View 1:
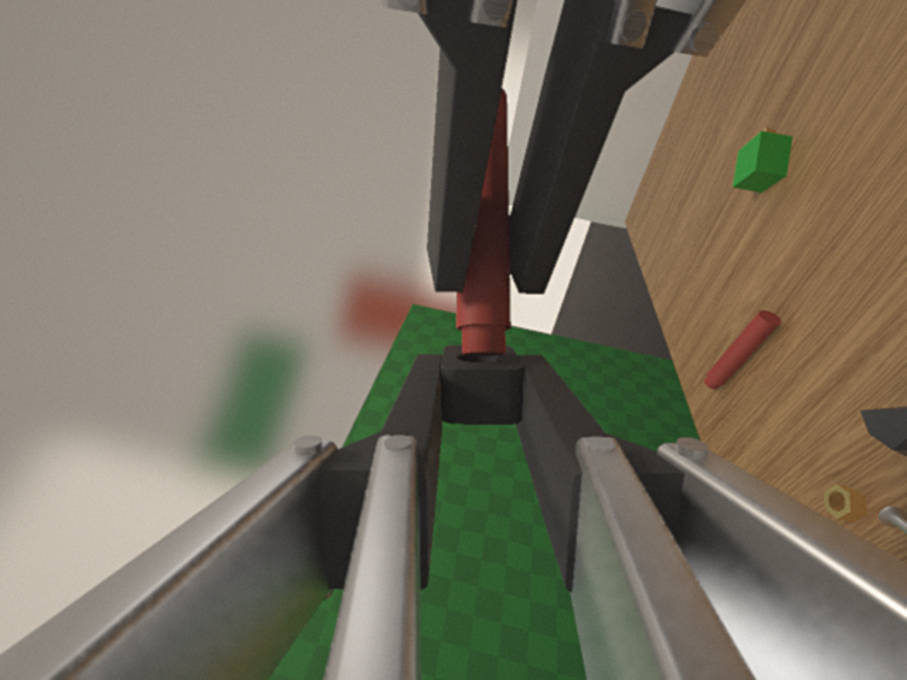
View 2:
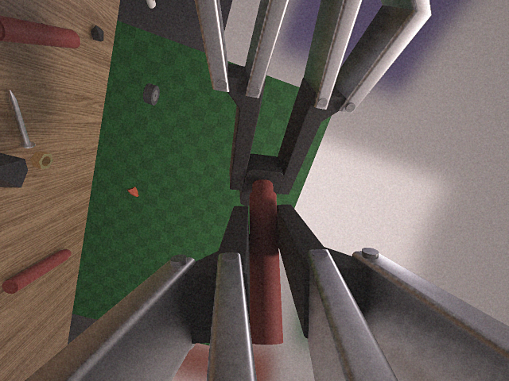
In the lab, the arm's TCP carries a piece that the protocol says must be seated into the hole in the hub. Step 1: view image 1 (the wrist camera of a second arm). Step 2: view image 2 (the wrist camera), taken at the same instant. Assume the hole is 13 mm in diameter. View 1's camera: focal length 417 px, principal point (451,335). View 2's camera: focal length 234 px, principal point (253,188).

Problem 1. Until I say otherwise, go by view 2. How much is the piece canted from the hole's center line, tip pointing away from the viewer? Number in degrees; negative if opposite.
-18
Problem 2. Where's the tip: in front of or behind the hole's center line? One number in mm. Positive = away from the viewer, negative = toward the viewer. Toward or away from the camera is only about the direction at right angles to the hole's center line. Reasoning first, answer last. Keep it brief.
View 2: tip at (262,184), hole at (262,187)
View 1: tip at (483,354), hole at (479,357)
Let g be the gap along the axis, d the offset away from view 2's camera, and s the offset to the right in view 2
s ≈ 0.5 mm
In view 2 it looks -2.1 mm out along the axis: 0.71 g + 0.71 d = -2.1
In view 1 it looks 0.9 mm out along the axis: 0.97 g + 0.22 d - 0.08 s = 0.9
Solving: g = 2.1 mm, d = -5.1 mm
Final answer: -5.1
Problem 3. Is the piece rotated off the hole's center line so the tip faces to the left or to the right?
right
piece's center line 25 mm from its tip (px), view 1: (483,271)
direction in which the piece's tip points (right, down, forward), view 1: [-0.01, 0.99, -0.15]
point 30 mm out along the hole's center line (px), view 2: (267,225)
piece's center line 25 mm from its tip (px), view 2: (263,222)
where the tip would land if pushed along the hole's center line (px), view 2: (262,181)
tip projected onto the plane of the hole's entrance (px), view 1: (483,361)
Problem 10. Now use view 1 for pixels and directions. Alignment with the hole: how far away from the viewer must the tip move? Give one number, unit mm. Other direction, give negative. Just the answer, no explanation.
5.0
